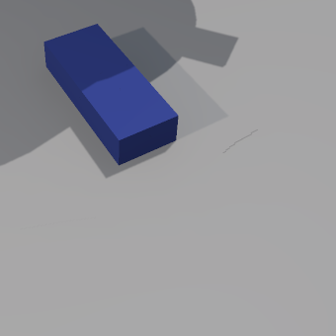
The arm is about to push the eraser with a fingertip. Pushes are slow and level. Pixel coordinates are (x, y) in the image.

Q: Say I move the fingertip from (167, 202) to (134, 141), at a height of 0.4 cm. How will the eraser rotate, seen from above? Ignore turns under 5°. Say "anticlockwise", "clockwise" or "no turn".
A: no turn
